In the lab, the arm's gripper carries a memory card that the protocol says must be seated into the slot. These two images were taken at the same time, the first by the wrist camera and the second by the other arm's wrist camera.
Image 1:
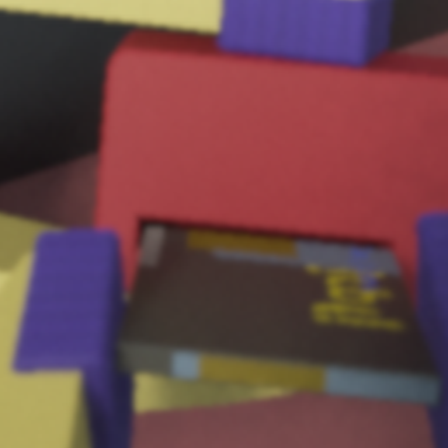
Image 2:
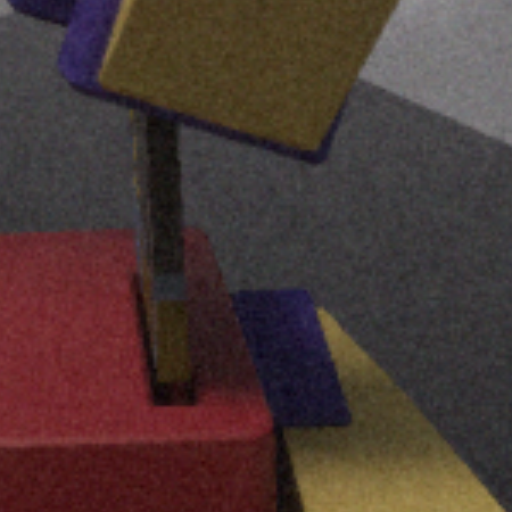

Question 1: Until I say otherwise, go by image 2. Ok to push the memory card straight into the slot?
Yes. It's lined up and straight, so slide it straight in.

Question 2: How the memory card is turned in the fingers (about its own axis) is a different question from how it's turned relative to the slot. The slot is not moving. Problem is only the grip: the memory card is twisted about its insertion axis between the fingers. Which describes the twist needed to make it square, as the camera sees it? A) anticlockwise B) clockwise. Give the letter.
A
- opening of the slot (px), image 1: (263, 246)
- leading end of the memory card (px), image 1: (268, 249)
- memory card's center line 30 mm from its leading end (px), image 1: (275, 365)
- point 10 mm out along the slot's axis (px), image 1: (265, 278)
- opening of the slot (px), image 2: (161, 326)
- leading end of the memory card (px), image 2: (159, 313)
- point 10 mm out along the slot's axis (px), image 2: (155, 198)
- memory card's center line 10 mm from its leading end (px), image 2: (153, 185)
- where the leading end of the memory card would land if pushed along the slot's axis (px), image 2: (160, 324)
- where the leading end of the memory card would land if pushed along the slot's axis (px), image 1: (267, 246)
